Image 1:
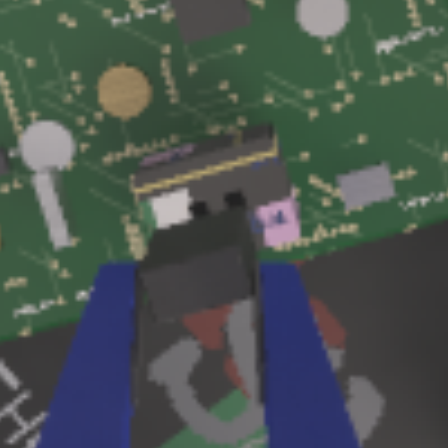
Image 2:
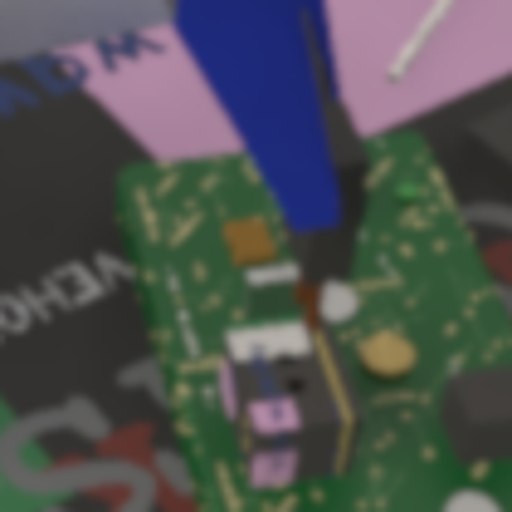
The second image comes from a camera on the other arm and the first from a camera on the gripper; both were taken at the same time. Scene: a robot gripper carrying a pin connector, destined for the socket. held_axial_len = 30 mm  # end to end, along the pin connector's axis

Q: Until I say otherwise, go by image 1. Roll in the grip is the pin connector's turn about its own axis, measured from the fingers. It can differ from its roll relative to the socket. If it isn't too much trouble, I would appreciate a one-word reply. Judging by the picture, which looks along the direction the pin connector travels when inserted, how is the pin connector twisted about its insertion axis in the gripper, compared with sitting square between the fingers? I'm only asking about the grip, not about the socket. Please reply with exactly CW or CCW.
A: CCW
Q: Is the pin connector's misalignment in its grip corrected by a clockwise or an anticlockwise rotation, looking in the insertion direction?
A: Clockwise
